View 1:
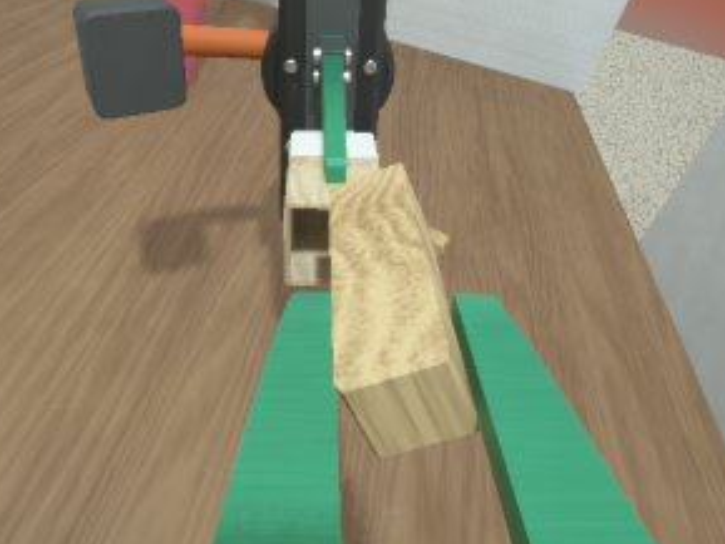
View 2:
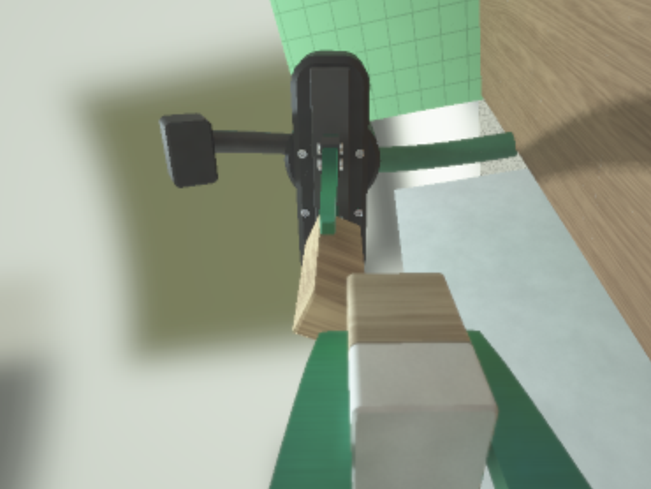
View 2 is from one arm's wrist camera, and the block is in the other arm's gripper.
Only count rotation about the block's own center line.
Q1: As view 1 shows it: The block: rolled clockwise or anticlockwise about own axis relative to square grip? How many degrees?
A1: 24.2° anticlockwise
